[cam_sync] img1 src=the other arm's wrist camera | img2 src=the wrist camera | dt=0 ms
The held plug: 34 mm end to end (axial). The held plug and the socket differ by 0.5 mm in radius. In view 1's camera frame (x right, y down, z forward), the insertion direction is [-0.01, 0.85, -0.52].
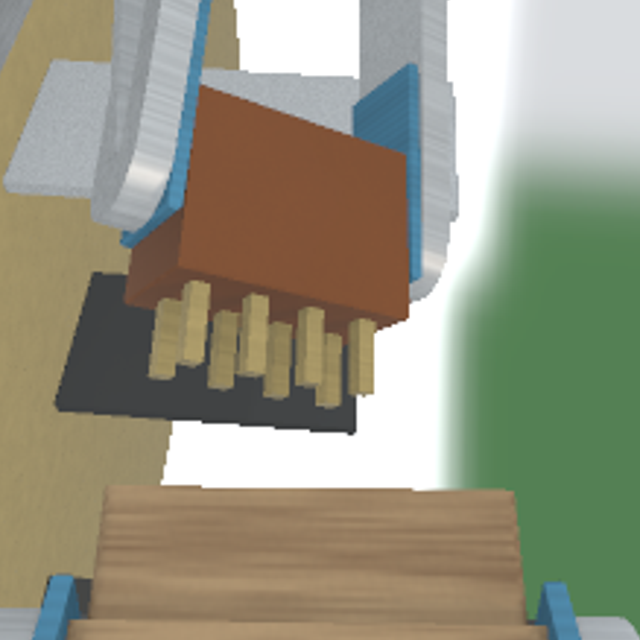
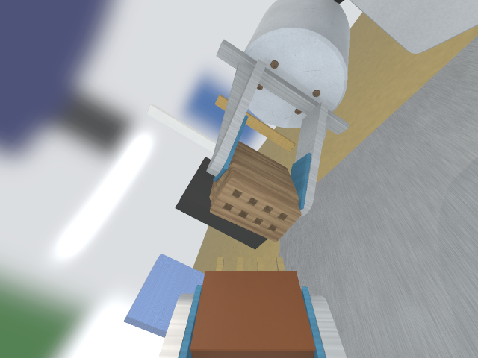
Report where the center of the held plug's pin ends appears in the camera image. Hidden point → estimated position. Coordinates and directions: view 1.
(264, 385)
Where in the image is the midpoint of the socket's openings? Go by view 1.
(309, 504)
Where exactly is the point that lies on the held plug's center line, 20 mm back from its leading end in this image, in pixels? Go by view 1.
(272, 235)
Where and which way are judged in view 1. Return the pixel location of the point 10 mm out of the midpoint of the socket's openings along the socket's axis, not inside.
(310, 401)
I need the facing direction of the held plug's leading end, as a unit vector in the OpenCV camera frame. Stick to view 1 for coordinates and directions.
[-0.03, 0.86, -0.50]
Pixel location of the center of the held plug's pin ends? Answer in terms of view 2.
(250, 265)
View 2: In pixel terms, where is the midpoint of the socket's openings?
(255, 212)
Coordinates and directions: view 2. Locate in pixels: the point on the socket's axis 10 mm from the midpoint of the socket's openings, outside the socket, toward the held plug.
(256, 228)
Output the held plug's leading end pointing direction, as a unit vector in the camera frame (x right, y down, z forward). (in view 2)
[0.01, -0.45, 0.89]
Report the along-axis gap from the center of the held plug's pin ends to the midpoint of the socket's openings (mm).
15.5
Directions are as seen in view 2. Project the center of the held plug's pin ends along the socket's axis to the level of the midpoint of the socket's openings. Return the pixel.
(249, 238)
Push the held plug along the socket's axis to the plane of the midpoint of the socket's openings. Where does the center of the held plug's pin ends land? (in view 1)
(258, 522)
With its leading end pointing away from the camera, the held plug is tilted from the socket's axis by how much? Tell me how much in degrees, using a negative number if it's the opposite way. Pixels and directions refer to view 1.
1
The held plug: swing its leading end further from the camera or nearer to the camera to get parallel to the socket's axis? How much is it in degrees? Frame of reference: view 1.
1° nearer
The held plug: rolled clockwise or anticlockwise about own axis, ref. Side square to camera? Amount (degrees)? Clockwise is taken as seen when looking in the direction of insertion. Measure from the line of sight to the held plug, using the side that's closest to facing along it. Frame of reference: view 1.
28° anticlockwise
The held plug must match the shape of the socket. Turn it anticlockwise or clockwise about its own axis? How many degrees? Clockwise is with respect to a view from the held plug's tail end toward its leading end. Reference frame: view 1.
32° clockwise
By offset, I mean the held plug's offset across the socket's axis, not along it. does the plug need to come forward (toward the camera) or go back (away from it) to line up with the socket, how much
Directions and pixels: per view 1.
forward, 15.3 mm
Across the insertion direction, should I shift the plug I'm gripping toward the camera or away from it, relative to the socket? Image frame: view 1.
I should shift it toward the camera.
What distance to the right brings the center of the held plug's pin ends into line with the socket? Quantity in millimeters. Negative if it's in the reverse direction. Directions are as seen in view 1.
5.3
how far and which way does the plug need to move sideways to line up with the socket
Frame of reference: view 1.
5.3 mm right
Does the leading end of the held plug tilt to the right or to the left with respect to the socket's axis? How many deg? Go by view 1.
1° left
